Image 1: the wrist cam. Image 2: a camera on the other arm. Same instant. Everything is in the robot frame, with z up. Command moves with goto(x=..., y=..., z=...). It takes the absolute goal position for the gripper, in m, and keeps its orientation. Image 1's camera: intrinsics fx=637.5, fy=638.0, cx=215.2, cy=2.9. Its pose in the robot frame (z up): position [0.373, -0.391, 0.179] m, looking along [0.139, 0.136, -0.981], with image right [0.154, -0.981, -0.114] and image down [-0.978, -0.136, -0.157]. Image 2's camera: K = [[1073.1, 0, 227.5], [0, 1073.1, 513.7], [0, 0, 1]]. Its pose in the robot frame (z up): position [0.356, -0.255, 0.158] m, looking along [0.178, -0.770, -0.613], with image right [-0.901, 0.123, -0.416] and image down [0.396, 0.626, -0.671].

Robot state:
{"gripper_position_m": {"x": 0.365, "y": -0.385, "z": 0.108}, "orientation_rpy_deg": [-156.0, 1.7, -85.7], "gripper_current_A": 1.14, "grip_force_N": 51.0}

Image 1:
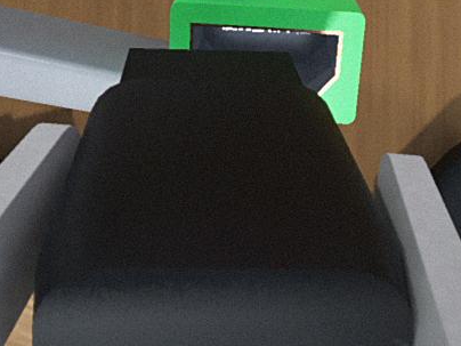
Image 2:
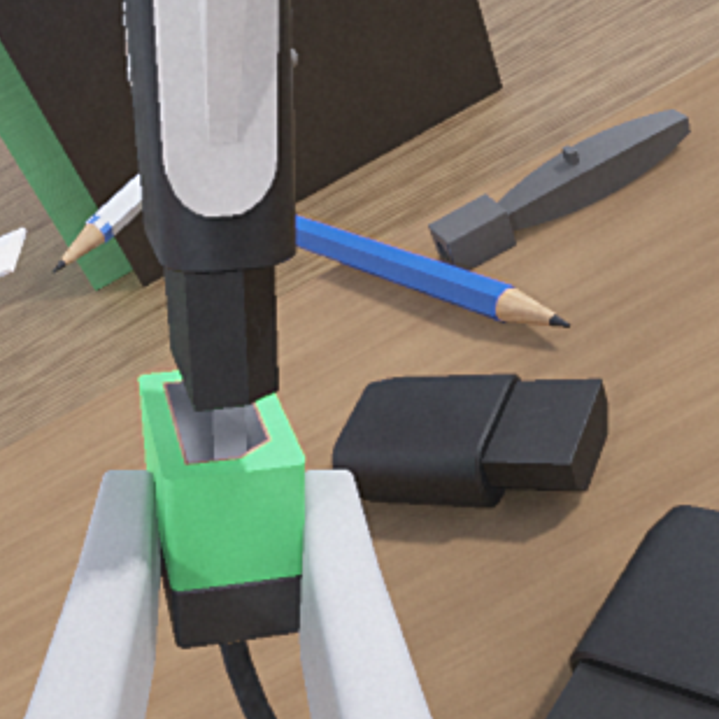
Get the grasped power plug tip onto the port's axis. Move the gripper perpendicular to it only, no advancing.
goto(x=0.366, y=-0.393, z=0.108)
